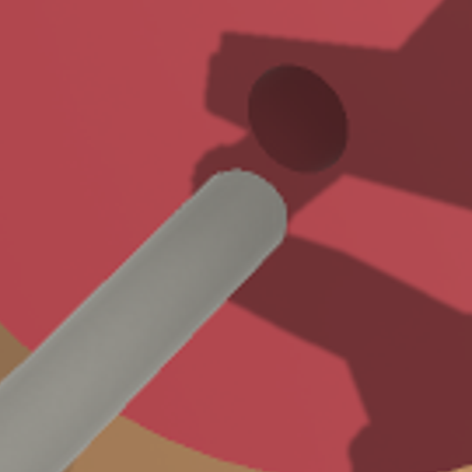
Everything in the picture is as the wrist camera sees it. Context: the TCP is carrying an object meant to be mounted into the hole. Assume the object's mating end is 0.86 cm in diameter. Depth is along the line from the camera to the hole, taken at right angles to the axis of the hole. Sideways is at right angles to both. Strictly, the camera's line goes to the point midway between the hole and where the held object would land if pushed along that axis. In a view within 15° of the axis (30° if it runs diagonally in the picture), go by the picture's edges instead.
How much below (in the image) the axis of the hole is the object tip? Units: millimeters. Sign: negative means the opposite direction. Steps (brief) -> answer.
Tip at [249, 206], hole at [297, 119]
Gap along the axis ≈ 12.2 mm
Pushed straight in, it lands at [323, 156]
Its miss has a component of 45.3 px toward the bottom of the picture
Scale that way ≈ 10.55 px/mm
Offset = 45.3 / 10.55 = 4.3 mm
So: 4.3
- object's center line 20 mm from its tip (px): [128, 328]
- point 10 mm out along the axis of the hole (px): [235, 159]
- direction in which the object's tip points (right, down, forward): [0.64, -0.56, 0.52]
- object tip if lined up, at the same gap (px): [221, 168]
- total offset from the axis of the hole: 4.3 mm
